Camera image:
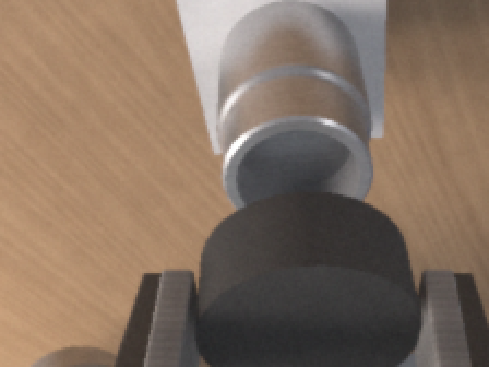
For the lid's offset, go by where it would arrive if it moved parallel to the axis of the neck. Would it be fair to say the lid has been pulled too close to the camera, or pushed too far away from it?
pulled
